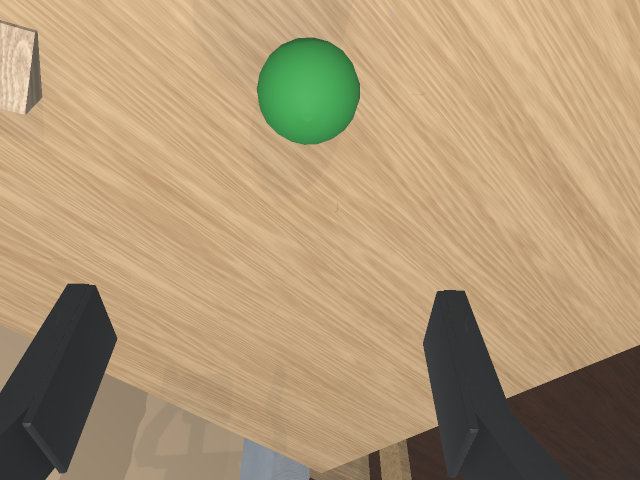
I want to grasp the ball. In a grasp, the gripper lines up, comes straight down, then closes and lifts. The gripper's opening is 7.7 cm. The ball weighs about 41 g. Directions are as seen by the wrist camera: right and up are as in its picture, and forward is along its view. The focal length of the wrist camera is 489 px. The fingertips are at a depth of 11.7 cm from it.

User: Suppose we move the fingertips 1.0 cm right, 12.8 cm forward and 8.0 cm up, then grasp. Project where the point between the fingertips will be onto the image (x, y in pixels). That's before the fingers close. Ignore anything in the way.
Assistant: (316, 117)

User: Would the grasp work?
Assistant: Yes
